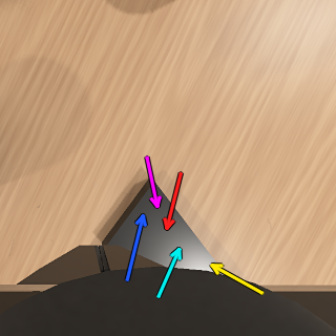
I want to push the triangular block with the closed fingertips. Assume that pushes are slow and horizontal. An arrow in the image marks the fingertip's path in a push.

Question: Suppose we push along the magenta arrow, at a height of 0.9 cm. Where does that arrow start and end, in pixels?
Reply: From (147, 157) to (157, 206)

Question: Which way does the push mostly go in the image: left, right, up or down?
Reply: down

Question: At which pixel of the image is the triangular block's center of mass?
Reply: (164, 239)

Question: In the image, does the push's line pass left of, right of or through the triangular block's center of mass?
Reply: Through it

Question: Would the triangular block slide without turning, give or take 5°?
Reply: Yes.
